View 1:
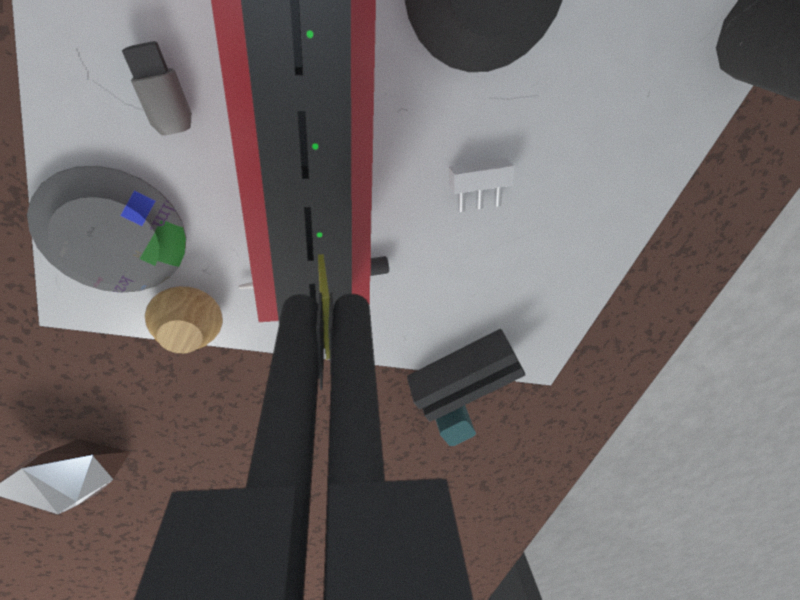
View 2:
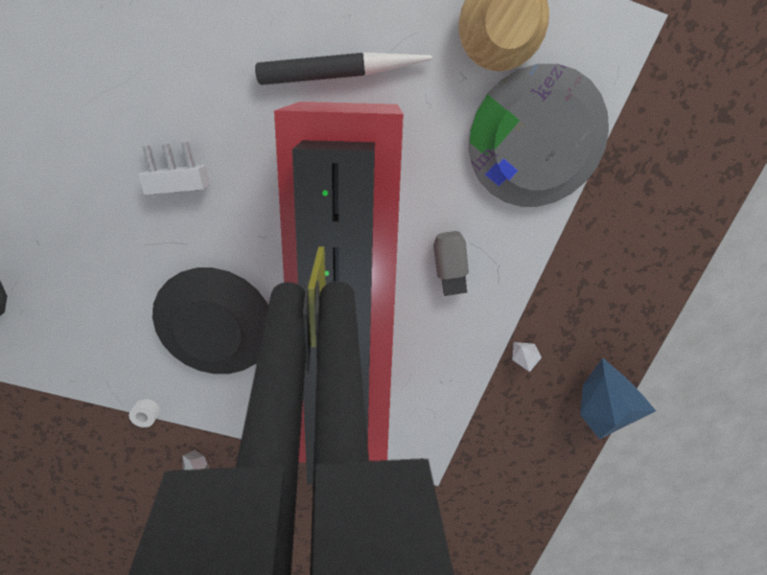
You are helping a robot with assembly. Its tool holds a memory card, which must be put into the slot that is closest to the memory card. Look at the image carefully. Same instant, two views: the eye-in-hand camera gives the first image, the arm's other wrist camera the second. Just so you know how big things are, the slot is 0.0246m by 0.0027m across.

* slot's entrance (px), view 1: (309, 234)
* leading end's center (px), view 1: (322, 282)
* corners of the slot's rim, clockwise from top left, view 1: (303, 207), (310, 206), (314, 260), (307, 261)
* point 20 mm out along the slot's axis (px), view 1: (311, 261)
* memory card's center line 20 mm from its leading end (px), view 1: (325, 310)
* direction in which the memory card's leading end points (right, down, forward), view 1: [-0.17, -0.50, 0.85]
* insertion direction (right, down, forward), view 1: [-0.17, -0.59, 0.79]
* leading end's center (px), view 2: (322, 273)
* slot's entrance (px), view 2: (336, 273)
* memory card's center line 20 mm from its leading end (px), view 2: (316, 300)
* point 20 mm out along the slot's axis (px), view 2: (331, 292)
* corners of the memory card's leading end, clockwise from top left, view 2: (318, 246), (324, 246), (325, 299), (320, 299)
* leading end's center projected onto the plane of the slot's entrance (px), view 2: (327, 254)
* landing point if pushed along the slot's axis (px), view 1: (318, 253)
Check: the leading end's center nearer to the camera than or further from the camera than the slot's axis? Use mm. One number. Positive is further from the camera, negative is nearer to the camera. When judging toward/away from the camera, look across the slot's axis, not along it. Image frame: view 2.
-8
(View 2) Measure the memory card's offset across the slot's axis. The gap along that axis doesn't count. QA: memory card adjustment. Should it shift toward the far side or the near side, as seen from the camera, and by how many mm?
Far side, 8 mm
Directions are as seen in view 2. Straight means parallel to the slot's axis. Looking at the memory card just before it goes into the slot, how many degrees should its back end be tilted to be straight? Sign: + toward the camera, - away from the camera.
+5.8°
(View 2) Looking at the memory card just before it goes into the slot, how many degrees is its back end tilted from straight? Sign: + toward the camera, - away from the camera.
-5.8°
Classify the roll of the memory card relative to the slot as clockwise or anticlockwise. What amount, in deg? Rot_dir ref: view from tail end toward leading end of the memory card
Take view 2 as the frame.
0.0°
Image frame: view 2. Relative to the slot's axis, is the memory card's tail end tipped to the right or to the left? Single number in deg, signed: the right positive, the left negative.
+1.6
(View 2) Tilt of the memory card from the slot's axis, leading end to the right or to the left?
left
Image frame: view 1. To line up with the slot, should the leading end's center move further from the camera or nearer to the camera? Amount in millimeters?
nearer, 9 mm
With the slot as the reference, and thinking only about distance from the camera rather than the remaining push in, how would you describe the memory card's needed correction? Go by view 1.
Closer to the camera
